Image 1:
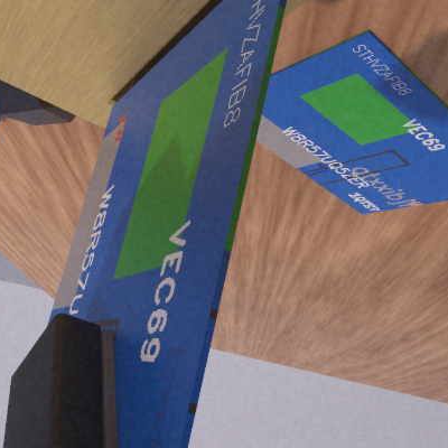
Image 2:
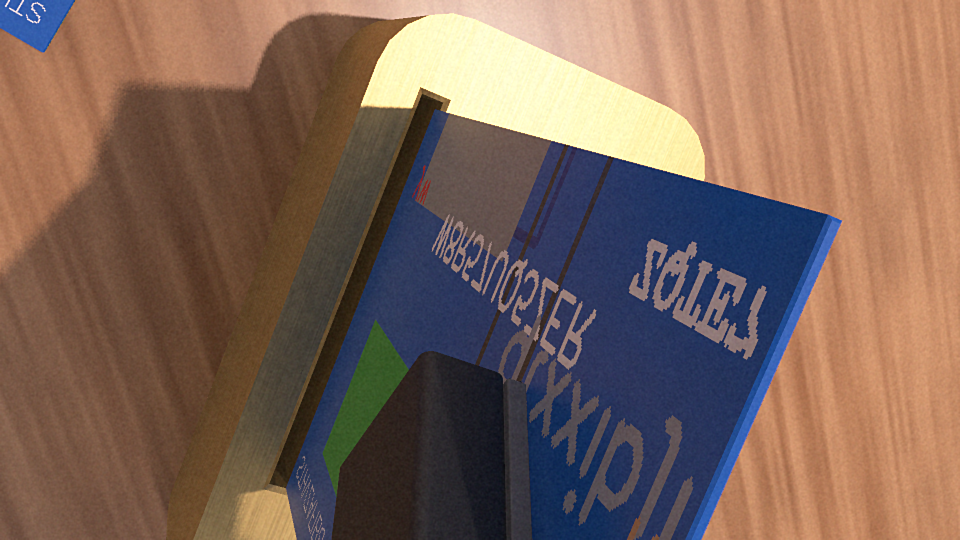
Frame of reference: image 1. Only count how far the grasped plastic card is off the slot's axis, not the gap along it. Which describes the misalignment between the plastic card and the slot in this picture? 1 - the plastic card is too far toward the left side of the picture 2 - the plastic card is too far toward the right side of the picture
1

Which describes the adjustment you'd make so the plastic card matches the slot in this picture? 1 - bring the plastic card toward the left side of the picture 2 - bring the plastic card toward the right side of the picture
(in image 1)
2

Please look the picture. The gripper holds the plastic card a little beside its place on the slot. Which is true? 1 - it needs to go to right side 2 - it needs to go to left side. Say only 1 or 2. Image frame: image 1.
1
